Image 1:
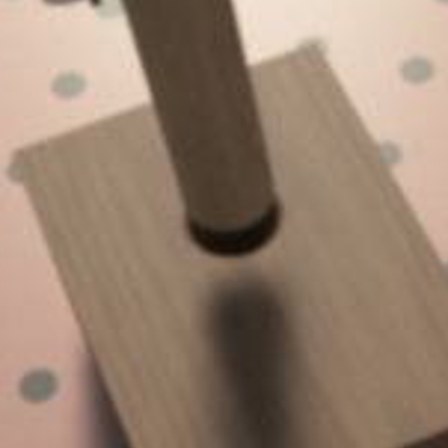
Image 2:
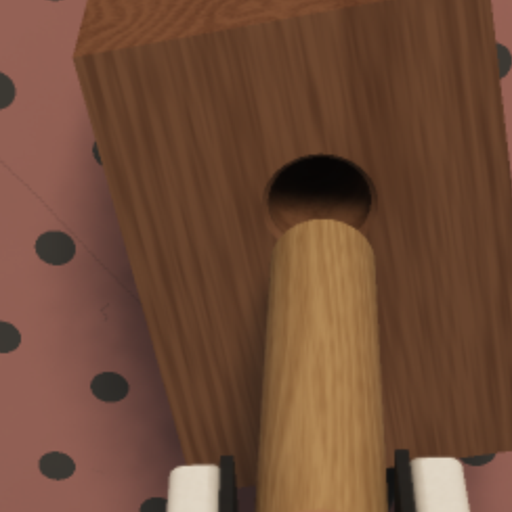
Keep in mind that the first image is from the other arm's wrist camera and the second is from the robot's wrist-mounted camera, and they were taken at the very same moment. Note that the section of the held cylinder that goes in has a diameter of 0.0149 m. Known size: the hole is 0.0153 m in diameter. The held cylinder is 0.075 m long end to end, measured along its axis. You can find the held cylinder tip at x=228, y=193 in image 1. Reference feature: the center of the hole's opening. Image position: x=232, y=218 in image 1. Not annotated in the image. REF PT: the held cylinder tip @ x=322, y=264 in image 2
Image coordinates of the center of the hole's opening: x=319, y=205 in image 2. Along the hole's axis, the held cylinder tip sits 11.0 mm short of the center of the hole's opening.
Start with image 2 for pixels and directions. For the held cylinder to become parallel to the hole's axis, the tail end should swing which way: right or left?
right

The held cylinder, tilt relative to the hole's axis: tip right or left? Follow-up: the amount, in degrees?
2 degrees right

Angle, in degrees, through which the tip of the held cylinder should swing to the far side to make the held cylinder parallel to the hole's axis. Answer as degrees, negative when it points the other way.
-1

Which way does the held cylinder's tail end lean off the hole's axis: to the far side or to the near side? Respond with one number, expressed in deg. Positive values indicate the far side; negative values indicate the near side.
-1

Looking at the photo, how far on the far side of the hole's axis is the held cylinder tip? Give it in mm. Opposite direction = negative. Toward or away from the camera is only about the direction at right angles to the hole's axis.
3.4
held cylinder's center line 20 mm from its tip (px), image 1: x=206, y=109
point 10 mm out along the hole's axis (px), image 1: x=225, y=180
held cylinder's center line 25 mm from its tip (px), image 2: x=321, y=365
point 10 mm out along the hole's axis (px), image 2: x=321, y=240
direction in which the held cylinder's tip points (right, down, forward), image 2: [0.08, -0.53, 0.84]
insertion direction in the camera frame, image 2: [0.05, -0.54, 0.84]
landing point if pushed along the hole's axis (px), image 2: x=319, y=225
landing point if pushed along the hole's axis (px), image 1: x=237, y=234
